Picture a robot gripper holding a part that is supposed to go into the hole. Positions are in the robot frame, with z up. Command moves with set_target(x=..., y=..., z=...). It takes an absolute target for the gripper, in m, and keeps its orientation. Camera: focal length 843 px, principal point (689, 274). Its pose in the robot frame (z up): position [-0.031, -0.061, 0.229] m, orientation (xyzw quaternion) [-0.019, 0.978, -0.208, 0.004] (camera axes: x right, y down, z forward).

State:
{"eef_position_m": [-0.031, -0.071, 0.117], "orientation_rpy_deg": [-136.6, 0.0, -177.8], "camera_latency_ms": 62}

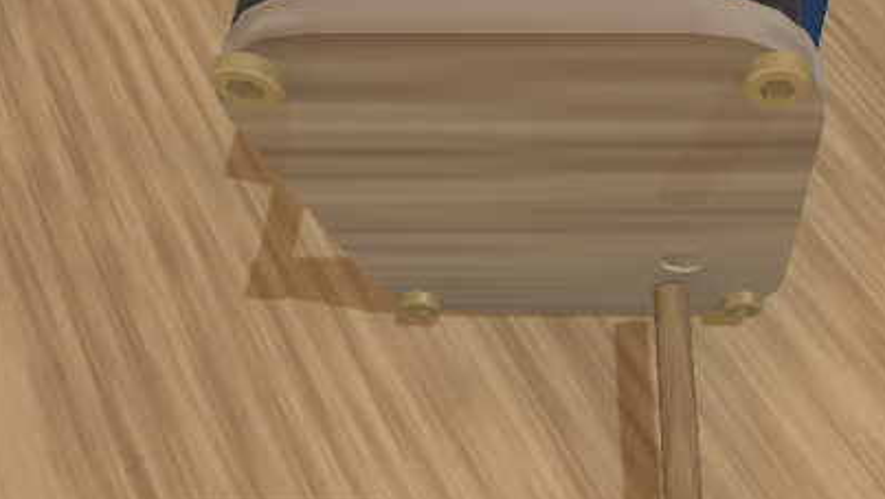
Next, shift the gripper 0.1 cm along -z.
set_target(x=-0.031, y=-0.071, z=0.116)
